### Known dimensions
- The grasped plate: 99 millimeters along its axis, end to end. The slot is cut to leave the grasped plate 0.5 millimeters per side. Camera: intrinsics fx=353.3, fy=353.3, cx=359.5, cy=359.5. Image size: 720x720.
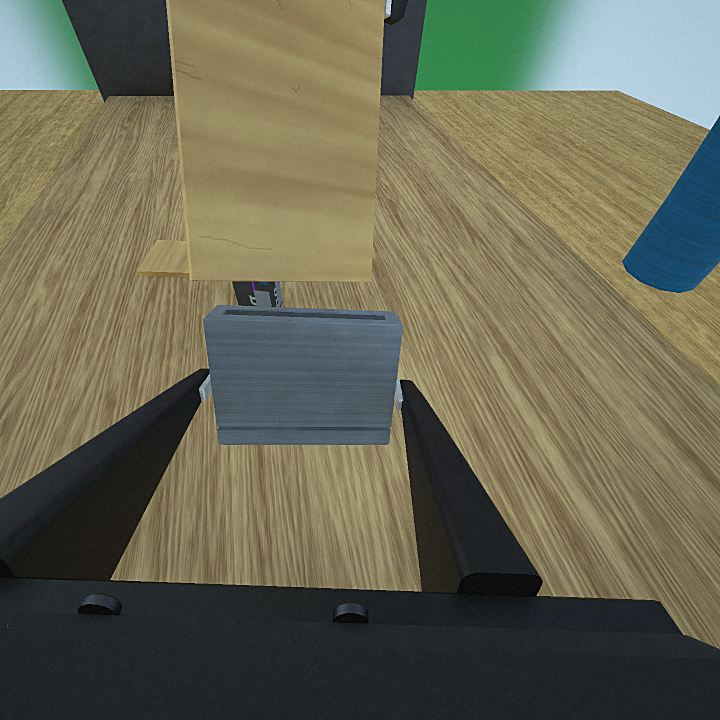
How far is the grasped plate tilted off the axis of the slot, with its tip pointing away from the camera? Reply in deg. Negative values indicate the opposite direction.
-9
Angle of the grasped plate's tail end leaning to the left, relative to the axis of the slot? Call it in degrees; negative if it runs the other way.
0
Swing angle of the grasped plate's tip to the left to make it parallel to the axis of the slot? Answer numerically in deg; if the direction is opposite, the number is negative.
0
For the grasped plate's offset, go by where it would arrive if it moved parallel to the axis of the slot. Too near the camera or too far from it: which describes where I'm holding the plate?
Too near the camera.
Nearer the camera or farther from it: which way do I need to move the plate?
Farther from it.
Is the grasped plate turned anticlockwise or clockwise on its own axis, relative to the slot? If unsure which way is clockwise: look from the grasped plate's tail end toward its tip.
anticlockwise
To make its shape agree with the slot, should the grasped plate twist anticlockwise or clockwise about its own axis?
clockwise
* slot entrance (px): x=307, y=314
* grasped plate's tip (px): x=291, y=281
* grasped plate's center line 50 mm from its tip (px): x=289, y=80
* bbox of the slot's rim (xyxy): [222, 308, 387, 319]
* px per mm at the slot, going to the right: 3.0
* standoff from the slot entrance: 13.7 mm
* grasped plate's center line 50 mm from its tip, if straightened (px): x=286, y=66
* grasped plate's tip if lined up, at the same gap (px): x=307, y=273
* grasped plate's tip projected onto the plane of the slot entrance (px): x=291, y=325
